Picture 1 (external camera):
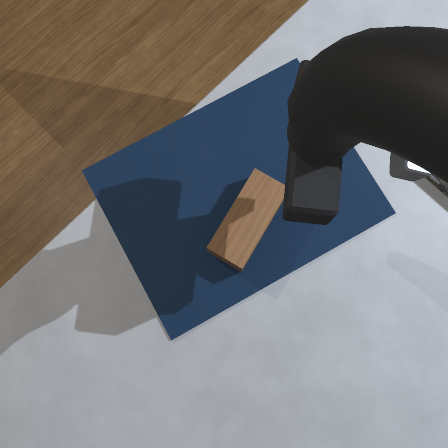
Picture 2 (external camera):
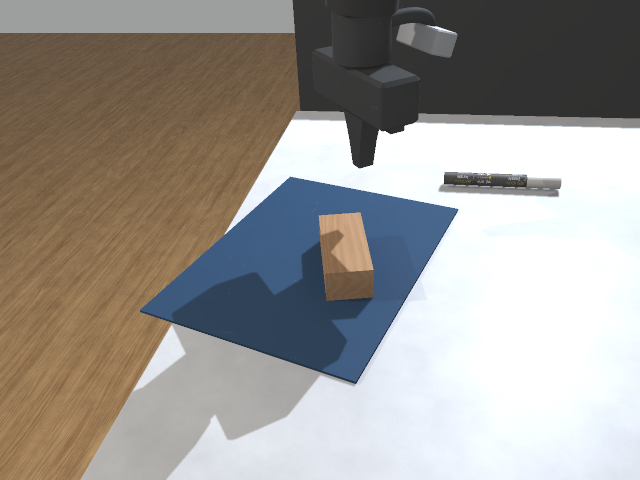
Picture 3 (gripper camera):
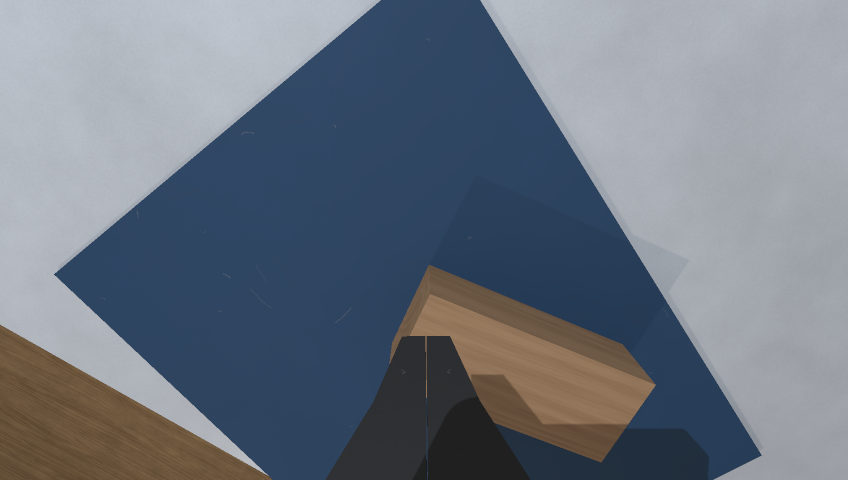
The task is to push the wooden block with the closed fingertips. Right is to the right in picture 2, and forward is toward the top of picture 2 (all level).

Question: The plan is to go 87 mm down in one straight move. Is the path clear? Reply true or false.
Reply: false
